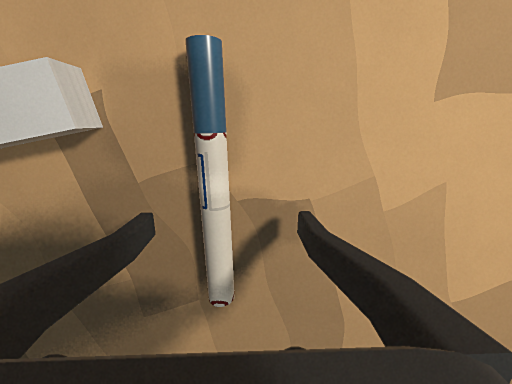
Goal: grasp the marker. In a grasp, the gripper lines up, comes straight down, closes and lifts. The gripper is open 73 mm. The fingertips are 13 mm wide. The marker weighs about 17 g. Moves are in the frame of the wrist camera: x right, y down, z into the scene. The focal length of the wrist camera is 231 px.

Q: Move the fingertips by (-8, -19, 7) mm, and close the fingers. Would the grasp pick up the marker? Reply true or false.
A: true
